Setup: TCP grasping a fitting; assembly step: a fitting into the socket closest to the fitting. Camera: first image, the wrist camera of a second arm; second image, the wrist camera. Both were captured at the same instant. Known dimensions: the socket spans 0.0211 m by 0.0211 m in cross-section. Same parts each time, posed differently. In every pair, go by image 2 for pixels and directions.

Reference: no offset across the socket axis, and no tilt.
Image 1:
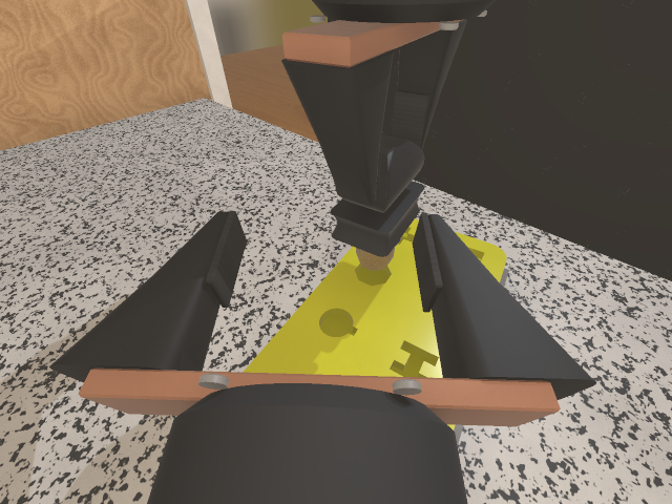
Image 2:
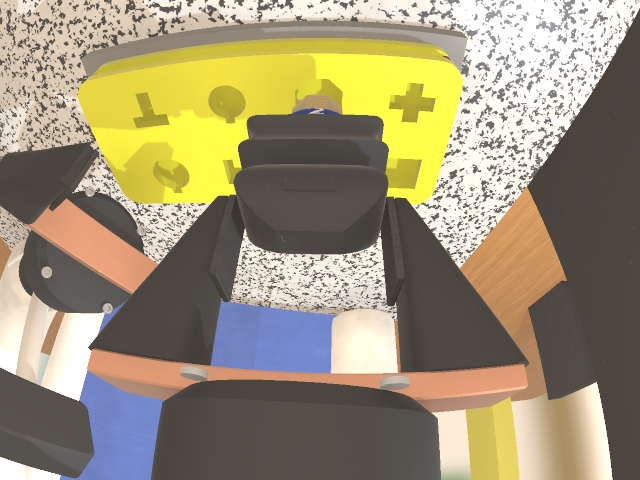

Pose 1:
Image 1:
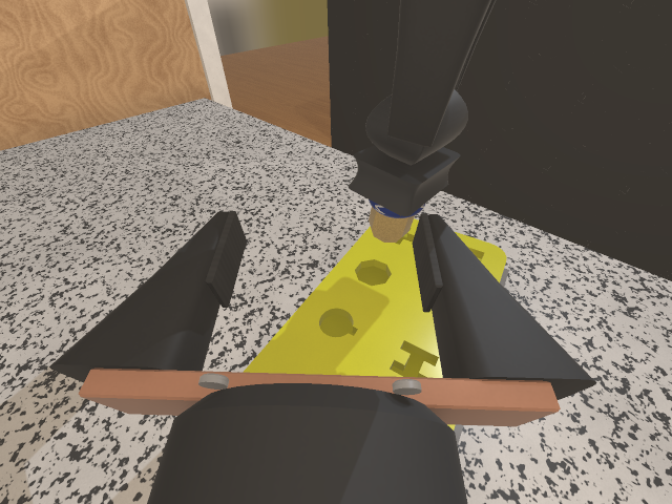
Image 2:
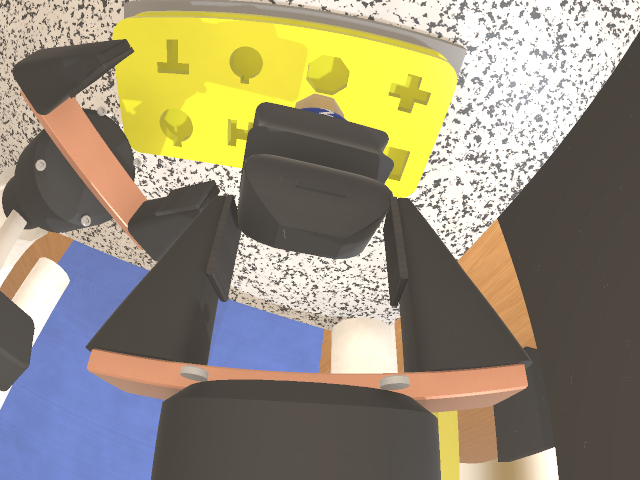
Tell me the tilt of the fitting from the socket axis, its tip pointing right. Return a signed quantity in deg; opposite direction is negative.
-7
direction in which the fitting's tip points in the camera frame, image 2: [0.03, -0.79, 0.61]

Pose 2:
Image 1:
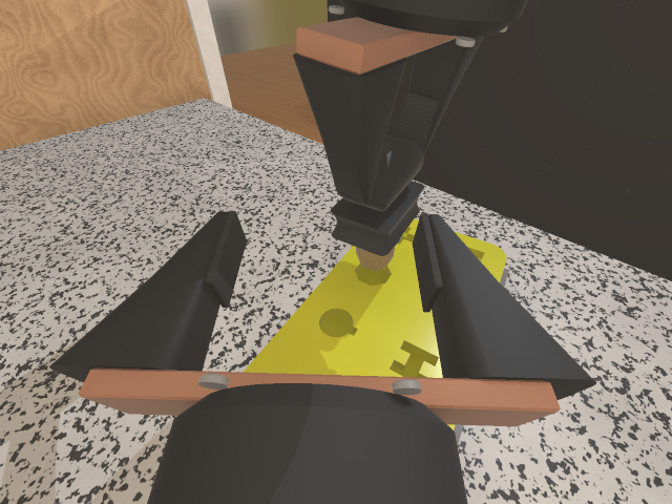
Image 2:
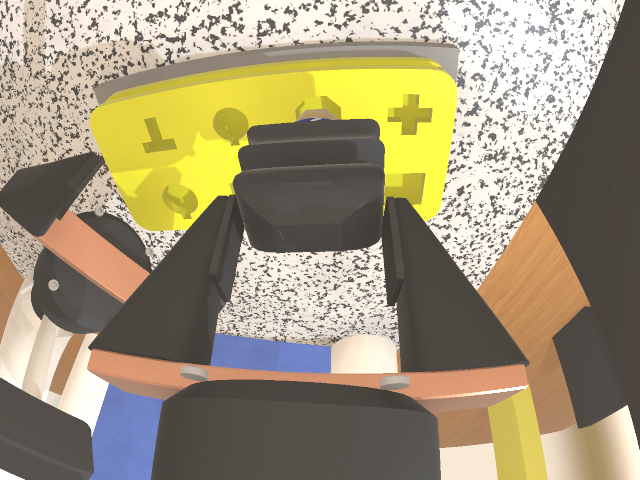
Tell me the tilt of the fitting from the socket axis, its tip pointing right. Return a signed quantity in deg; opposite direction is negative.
0
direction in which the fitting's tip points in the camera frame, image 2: [0.03, -0.70, 0.71]

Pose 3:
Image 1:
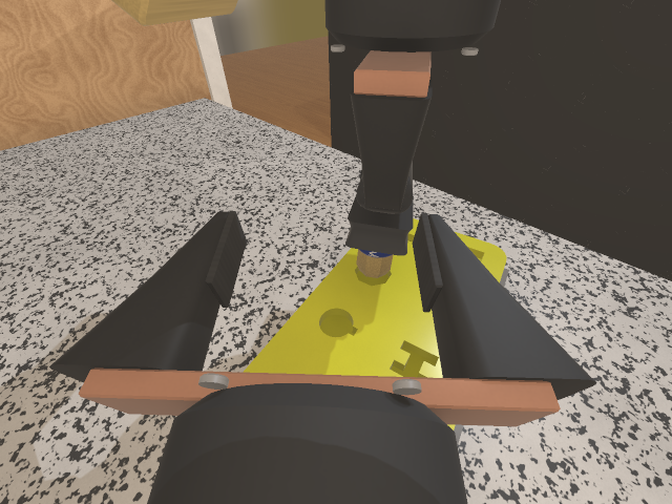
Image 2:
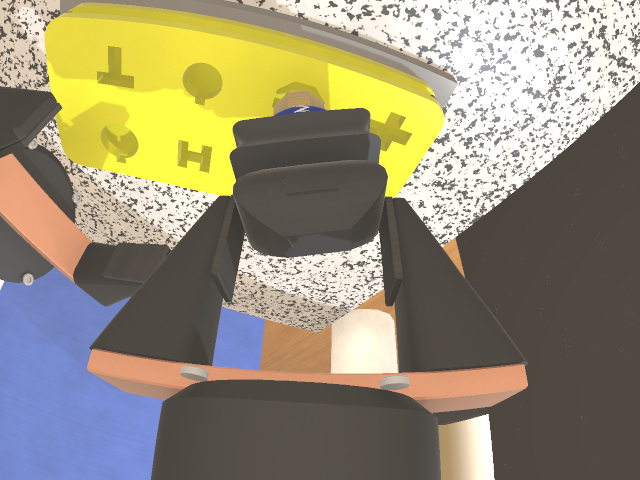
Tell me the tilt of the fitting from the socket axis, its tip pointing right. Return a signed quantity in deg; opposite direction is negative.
-9
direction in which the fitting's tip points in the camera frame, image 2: [-0.12, -0.81, 0.58]

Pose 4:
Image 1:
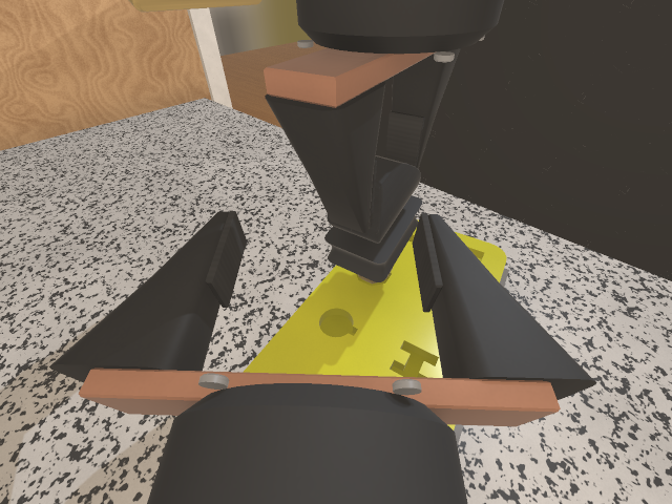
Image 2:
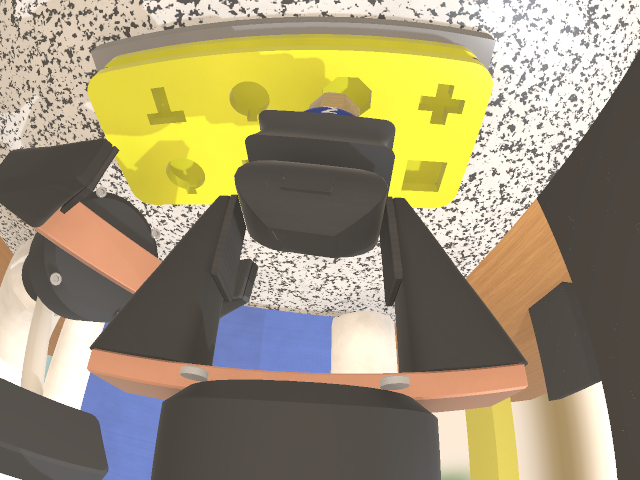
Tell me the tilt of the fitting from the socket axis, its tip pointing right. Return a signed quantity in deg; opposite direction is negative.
+8
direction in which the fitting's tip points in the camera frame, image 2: [0.17, -0.79, 0.59]
